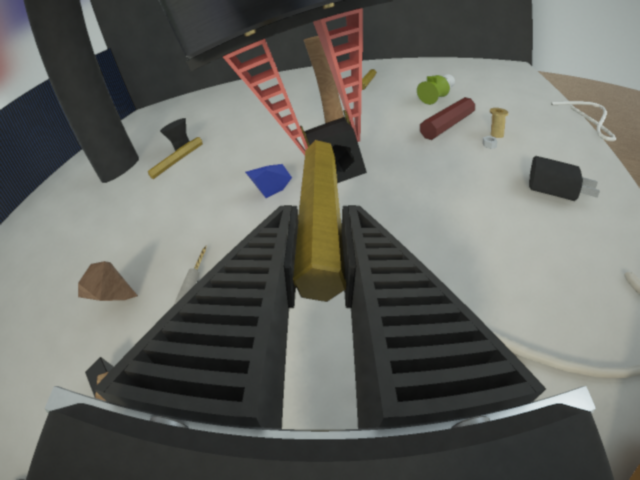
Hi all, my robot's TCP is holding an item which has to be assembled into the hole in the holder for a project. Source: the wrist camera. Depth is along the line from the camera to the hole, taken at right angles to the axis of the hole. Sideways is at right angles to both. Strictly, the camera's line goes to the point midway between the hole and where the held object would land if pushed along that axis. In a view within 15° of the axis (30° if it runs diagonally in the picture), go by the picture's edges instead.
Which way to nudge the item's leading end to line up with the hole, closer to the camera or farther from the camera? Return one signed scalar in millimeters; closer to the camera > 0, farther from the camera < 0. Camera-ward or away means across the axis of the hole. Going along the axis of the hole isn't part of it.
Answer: -8
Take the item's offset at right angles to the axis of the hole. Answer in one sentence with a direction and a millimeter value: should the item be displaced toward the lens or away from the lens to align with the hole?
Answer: It should be displaced 8 mm away from the lens.
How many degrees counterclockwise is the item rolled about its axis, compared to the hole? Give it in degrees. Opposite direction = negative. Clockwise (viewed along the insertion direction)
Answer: -3
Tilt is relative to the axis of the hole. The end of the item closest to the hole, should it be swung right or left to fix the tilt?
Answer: It should be swung left.
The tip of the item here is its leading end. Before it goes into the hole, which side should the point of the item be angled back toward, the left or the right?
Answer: It should be angled back toward the left.
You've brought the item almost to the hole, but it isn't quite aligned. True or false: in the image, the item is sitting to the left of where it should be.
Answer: True
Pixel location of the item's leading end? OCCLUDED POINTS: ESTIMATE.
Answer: (319, 153)
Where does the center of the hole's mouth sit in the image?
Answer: (339, 158)
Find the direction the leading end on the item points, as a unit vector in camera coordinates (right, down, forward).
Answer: [0.00, -0.61, 0.79]
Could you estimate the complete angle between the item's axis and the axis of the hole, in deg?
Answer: 8
